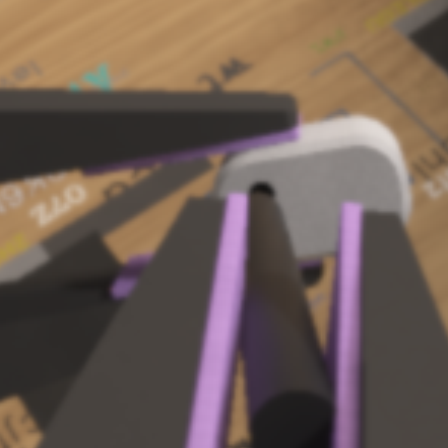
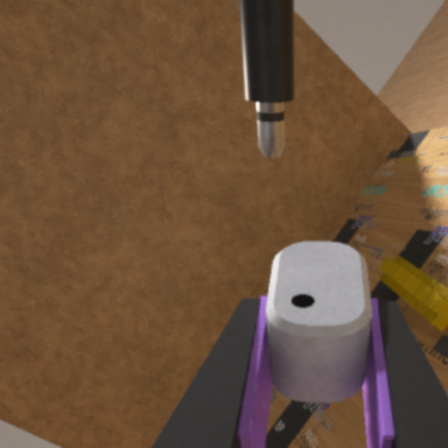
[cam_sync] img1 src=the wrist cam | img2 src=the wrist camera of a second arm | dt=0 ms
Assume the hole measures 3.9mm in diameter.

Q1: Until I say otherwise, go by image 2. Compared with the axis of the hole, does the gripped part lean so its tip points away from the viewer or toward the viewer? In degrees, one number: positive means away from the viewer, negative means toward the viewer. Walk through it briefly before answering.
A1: Tip at (272, 155)
10 mm back along its center line: (268, 71)
If it were straight, that would be at (268, 73)
The difference has a component of 2.0 px away from the viewer
At about 2.01 px/mm, that's 2.0 / 2.01 = 1.0 mm
Its tail end leans asin(1.0 / 10) = 6° that way, so its tip points toward the viewer
Answer: -6

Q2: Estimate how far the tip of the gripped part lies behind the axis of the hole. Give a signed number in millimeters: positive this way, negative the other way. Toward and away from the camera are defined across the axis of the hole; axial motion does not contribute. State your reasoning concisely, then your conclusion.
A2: Image 2: tip at (272, 155), hole at (302, 300)
Image 1: tip at (254, 205), hole at (261, 194)
Let g be the gap along the axis, d the offset away from image 2's camera, and s the offset to the right in image 2
s ≈ -4.0 mm
In image 2 it looks 19.5 mm out along the axis: 0.81 g + 0.58 d + 0.02 s = 19.5
In image 1 it looks -0.6 mm across the axis (right is positive): 0.9 d + 0.43 s = -0.6
Solving: g = 23.3 mm, d = 1.2 mm
Answer: +1.2

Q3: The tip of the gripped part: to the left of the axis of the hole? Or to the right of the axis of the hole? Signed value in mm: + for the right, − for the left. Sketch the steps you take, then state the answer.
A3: Tip at (272, 155), hole at (302, 300)
Gap along the axis ≈ 23.2 mm
Pushed straight in, it lands at (278, 296)
Its miss has a component of 24.4 px to the left
Scale that way ≈ 6.08 px/mm
Offset = 24.4 / 6.08 = 4.0 mm
Answer: -4.0
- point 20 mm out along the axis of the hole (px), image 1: (254, 231)
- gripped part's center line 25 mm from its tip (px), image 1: (264, 261)
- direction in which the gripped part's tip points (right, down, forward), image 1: [-0.08, -0.32, 0.94]
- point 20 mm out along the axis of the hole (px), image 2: (302, 182)
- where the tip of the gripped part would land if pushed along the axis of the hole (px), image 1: (263, 165)

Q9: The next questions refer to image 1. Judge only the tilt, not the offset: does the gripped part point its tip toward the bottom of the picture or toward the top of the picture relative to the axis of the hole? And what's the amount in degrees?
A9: 1° down
